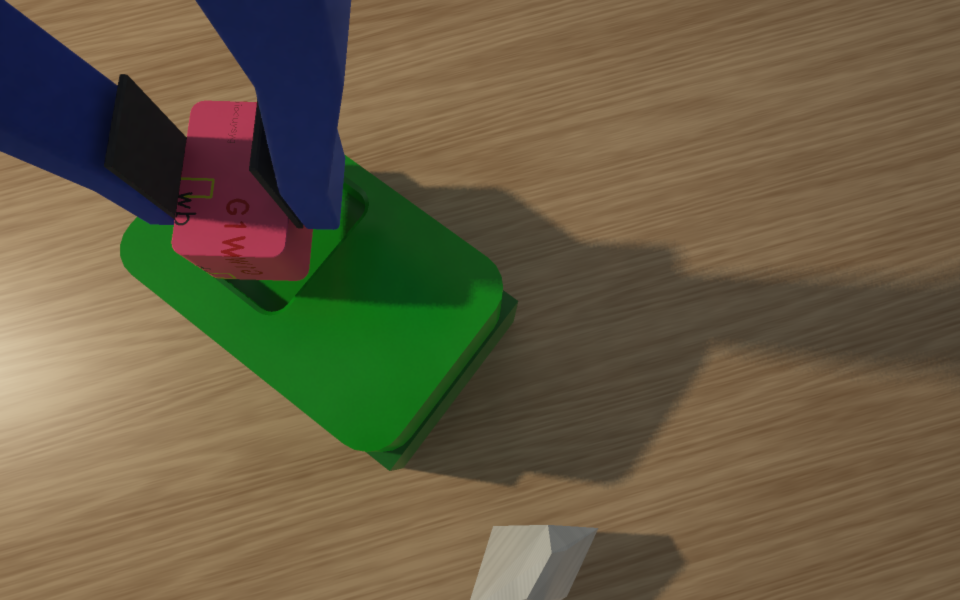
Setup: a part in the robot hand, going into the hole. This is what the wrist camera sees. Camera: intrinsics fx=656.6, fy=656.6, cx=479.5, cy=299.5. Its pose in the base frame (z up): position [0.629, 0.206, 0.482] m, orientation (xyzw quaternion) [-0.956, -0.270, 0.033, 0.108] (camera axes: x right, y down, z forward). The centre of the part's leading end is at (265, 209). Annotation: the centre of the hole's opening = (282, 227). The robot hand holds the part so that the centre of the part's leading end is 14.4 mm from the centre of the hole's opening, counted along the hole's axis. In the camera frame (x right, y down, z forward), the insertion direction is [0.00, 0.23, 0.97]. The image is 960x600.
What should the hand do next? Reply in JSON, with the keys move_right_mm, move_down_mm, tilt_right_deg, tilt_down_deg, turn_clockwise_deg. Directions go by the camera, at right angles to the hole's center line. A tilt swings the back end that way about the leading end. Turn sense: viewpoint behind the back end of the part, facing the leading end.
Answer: {"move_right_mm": 0.7, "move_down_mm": 0.6, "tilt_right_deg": 0, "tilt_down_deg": 0, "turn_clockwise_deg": 35}
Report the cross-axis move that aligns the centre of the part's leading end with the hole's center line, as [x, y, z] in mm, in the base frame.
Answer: [0.9, -0.1, 0.0]
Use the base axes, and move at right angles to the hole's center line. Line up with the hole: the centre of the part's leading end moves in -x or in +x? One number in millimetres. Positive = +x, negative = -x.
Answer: 0.9
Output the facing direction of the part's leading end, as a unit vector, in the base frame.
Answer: [0.00, 0.00, -1.00]
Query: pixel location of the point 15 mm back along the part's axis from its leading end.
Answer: (247, 188)
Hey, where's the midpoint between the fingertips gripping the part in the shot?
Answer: (247, 188)
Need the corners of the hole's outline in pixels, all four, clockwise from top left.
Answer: (291, 142), (371, 200), (273, 318), (192, 254)
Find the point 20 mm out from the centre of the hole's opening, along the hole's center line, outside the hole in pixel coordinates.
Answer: (261, 203)
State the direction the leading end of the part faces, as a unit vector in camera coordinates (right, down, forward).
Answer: [0.00, 0.23, 0.97]
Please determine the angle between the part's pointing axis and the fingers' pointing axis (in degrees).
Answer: 0
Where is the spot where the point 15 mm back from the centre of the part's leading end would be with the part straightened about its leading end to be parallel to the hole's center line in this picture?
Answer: (247, 188)
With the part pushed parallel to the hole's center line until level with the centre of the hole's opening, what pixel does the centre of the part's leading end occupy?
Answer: (280, 225)
